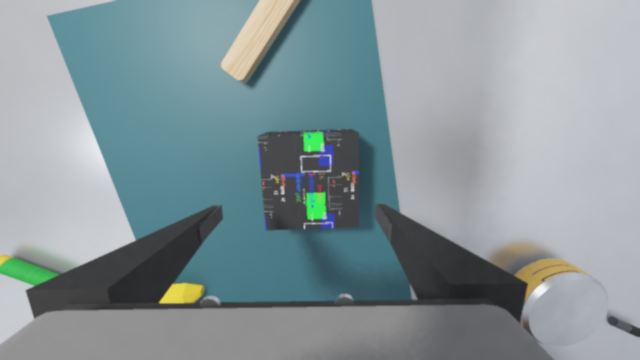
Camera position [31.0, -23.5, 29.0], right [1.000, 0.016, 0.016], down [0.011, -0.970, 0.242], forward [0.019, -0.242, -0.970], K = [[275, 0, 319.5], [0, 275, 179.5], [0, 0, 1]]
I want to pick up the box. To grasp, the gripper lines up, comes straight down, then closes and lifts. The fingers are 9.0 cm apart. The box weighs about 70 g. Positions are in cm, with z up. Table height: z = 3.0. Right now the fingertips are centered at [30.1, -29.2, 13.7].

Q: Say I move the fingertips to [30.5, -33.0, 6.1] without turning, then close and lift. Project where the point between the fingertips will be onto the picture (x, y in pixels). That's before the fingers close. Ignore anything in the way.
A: [308, 221]

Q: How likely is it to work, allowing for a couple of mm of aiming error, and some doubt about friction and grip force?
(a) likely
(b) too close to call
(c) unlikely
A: b

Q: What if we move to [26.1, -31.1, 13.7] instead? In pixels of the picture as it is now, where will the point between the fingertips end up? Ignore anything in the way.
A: [233, 239]

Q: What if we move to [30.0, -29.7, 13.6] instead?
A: [297, 217]

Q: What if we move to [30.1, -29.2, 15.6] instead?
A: [296, 223]

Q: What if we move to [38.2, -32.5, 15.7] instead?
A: [444, 281]

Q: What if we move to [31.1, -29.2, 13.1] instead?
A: [316, 207]

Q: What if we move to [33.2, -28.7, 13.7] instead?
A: [352, 202]

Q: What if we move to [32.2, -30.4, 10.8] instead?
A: [332, 212]

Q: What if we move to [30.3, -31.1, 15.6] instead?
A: [301, 256]
